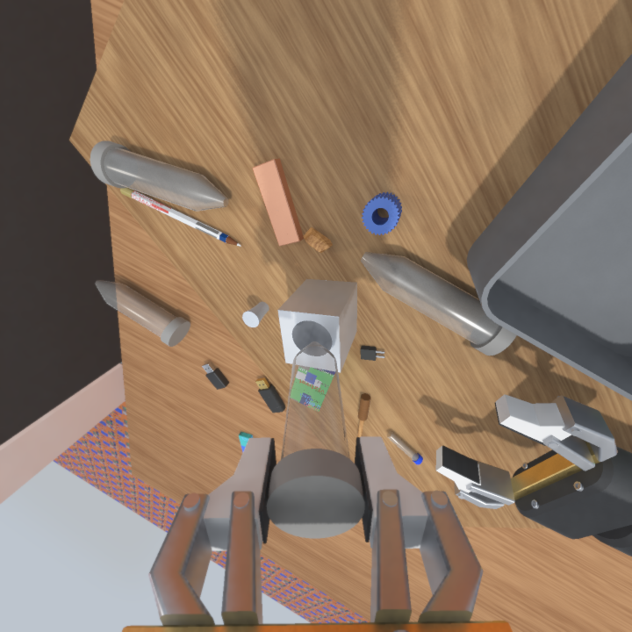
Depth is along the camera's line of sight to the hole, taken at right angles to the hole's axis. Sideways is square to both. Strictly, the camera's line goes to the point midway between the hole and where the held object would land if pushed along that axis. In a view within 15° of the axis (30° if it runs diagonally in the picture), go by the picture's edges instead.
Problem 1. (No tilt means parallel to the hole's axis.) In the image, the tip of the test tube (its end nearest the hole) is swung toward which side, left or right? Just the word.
left
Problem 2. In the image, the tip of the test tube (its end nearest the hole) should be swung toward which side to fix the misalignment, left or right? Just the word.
right
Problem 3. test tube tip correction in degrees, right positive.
14
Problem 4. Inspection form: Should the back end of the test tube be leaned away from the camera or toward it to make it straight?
The back end should be leaned 15° away from the camera.
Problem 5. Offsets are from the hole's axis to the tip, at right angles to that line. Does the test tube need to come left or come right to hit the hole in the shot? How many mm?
Left, 4.1 mm
